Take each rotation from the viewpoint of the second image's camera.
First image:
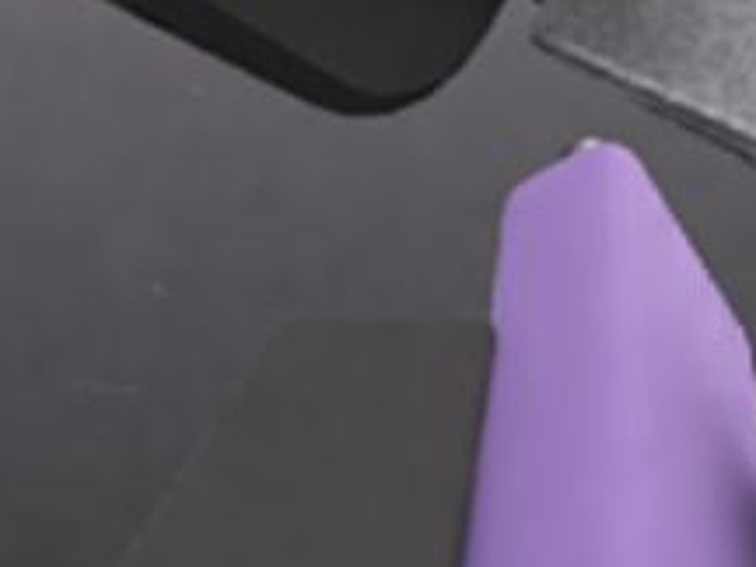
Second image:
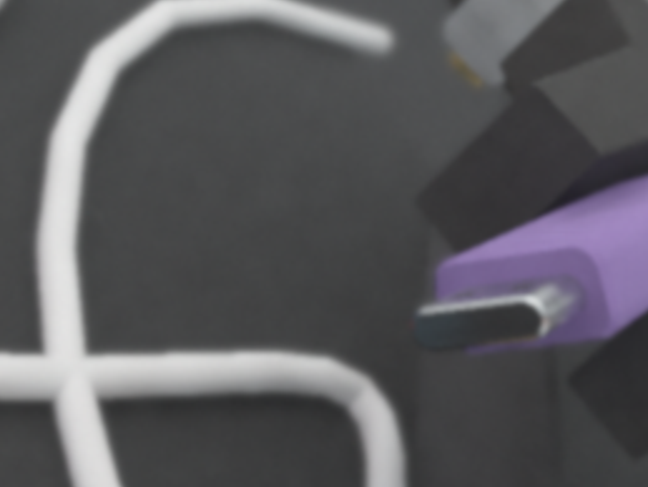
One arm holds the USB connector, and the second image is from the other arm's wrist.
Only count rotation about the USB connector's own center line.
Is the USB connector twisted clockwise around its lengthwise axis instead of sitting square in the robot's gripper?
yes
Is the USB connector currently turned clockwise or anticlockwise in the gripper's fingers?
clockwise
